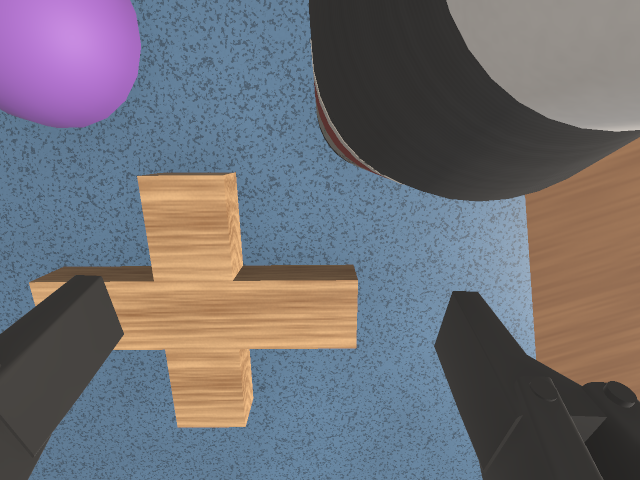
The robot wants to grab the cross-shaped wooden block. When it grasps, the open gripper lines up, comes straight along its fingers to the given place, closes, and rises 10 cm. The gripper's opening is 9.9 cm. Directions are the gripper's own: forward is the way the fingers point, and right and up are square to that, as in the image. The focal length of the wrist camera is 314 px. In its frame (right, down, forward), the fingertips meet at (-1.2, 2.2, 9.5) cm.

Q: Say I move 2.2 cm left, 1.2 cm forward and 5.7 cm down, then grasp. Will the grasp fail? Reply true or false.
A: false
